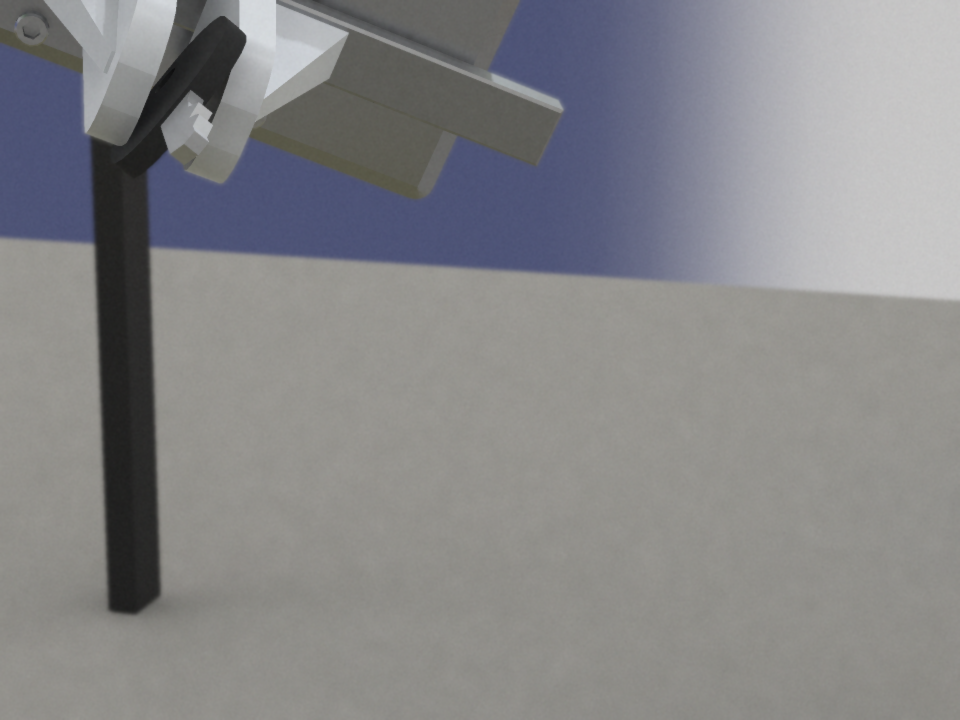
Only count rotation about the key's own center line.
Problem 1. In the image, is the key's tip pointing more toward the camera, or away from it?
Toward
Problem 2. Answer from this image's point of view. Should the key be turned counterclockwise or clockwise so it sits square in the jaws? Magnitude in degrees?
18° counterclockwise
